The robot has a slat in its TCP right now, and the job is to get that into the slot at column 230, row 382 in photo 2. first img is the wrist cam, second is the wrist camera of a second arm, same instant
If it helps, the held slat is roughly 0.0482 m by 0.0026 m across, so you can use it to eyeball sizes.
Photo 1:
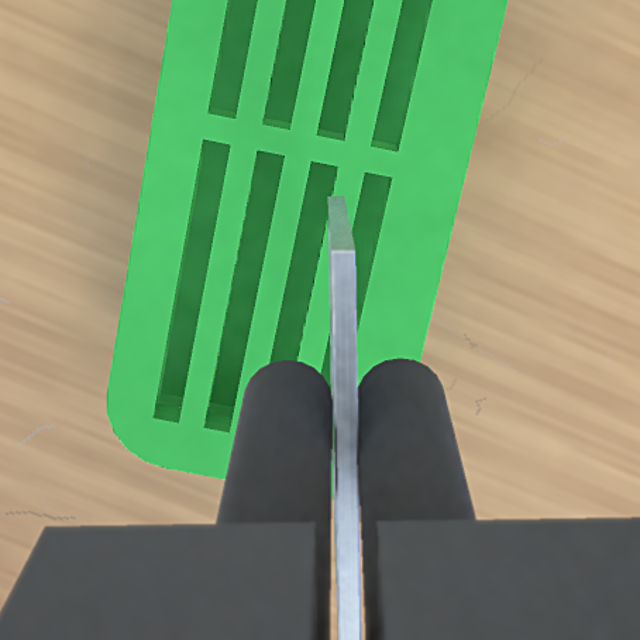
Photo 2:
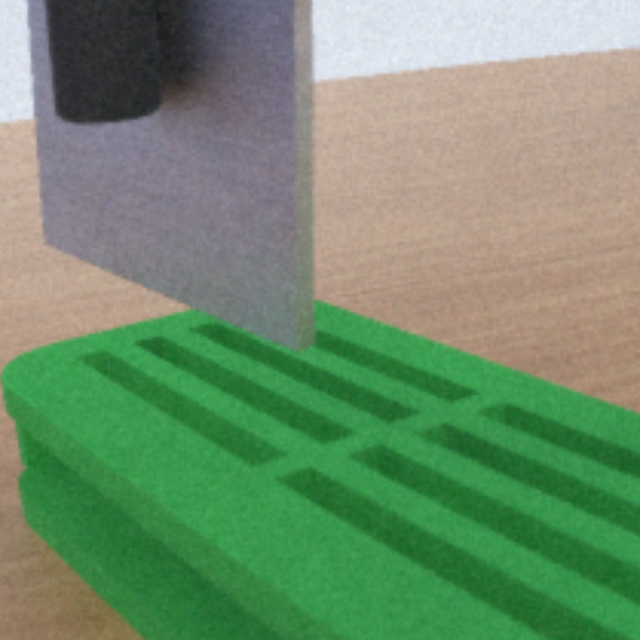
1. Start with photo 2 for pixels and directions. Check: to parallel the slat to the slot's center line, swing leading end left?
No
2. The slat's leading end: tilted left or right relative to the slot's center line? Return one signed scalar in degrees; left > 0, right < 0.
+3
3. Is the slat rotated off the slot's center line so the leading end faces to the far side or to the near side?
Far side
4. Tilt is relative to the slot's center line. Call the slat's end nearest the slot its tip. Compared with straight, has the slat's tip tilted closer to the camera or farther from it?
Farther from the camera.
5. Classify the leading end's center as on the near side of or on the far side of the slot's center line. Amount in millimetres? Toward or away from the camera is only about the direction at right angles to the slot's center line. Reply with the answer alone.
Near side, 3.2 mm
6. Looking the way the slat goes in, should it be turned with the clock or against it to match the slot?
With it
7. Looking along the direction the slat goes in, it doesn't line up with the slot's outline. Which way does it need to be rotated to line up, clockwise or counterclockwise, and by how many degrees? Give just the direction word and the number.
clockwise 13
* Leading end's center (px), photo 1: [338, 352]
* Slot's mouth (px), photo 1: [295, 306]
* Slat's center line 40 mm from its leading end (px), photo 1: [346, 464]
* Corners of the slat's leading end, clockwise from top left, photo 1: [327, 196], [344, 195], [349, 504], [333, 504]
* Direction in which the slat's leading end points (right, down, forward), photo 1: [-0.02, -0.08, 1.00]
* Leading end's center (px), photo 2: [164, 290]
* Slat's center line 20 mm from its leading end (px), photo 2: [156, 129]
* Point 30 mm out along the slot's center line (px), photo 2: [206, 147]
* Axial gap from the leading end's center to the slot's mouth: 13.7 mm
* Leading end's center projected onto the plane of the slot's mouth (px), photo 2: [177, 397]
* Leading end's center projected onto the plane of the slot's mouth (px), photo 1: [339, 315]
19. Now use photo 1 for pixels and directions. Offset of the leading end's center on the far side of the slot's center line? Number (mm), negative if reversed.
+1.0
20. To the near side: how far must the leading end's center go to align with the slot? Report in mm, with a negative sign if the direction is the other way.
+1.0
